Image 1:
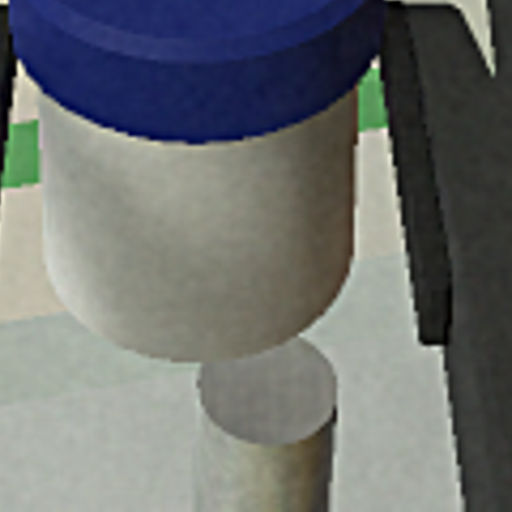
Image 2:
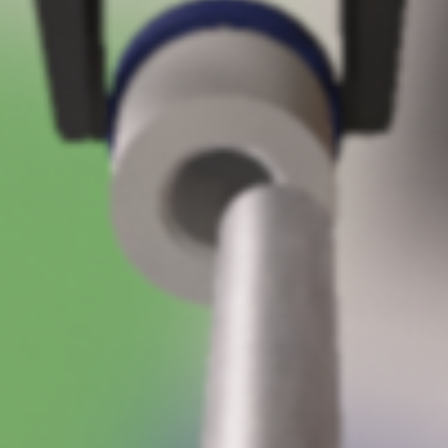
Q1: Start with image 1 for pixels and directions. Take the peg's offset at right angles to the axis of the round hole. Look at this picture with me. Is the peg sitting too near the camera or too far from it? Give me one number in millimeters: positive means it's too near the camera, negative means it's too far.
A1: +1.7 mm
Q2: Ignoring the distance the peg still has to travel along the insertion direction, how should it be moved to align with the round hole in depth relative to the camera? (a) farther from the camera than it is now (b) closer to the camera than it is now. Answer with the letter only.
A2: a
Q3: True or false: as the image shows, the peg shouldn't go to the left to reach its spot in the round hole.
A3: False
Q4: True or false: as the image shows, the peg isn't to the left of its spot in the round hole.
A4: True
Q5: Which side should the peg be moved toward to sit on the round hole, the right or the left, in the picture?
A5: left
